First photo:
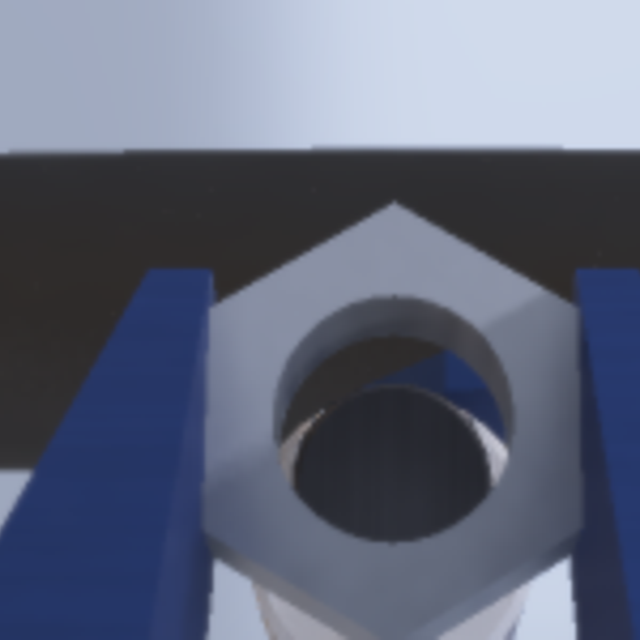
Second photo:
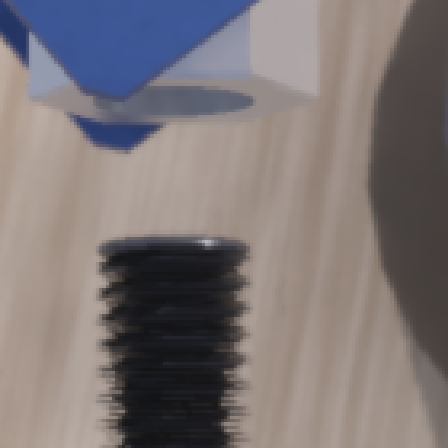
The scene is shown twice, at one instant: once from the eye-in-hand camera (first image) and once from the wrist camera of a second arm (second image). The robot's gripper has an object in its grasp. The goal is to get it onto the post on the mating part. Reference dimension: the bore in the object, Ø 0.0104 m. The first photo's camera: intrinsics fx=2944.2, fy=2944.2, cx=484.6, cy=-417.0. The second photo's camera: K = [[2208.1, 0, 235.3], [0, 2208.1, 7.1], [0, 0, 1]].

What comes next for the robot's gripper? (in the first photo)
It's lined up and straight, so slide it straight on.
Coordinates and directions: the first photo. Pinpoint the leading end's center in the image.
(393, 450)
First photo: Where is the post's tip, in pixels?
(392, 483)
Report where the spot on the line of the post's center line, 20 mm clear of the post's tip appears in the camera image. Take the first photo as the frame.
(393, 407)
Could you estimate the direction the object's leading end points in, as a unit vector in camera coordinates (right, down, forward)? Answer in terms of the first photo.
[-0.03, 0.44, 0.90]
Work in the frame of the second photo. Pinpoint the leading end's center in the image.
(173, 102)
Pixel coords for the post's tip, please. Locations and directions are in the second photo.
(173, 244)
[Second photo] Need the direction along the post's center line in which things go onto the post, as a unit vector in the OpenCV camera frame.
[0.01, 0.97, -0.23]
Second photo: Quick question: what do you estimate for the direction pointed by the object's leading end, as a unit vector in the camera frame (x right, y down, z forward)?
[0.01, 0.97, -0.23]
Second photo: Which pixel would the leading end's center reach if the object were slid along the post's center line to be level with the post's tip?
(173, 244)
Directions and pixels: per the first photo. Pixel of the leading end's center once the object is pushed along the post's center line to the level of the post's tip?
(392, 483)
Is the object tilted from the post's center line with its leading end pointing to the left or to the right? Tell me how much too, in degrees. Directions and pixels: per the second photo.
0°
